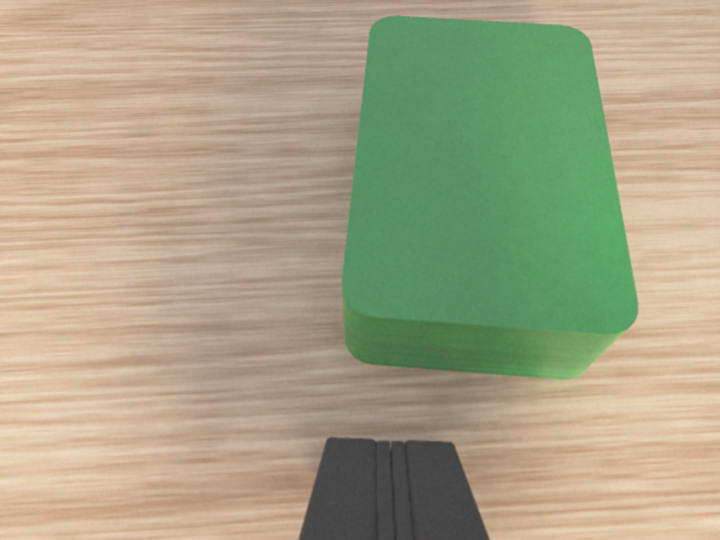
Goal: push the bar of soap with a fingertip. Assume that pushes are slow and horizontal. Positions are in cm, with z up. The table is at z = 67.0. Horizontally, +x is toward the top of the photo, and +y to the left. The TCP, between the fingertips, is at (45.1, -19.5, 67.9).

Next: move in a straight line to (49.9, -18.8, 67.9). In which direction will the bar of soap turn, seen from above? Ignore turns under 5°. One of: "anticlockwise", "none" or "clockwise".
clockwise
